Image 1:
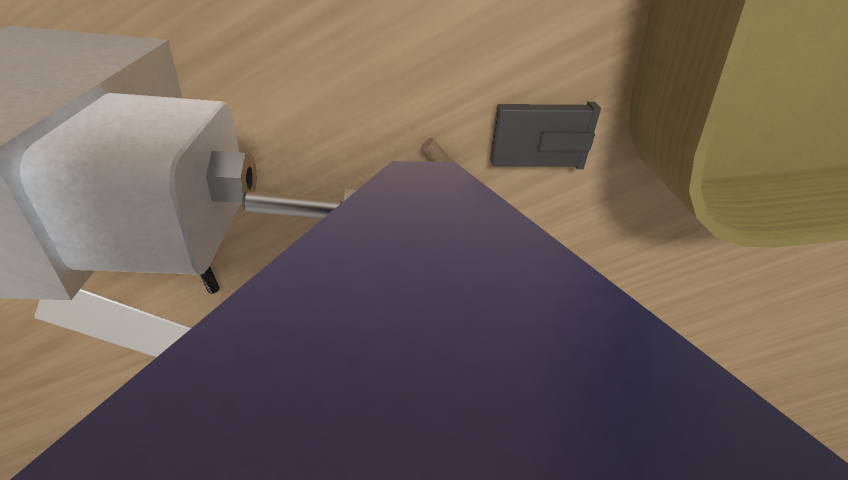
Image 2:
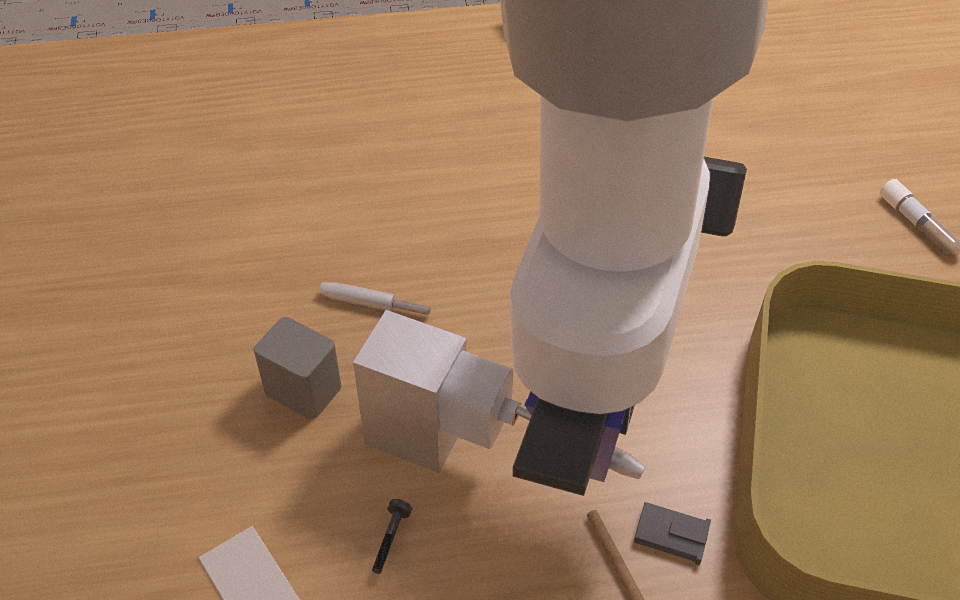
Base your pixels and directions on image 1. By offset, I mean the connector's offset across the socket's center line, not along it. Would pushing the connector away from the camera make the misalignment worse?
No
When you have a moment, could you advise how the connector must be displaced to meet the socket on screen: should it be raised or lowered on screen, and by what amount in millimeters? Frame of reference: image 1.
Raised, 4.3 mm
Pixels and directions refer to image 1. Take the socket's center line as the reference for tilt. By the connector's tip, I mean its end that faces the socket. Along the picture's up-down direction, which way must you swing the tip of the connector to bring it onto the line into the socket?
Downward
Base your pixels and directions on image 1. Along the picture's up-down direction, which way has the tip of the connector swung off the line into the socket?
Upward
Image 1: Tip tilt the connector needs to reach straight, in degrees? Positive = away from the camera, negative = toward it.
+6°
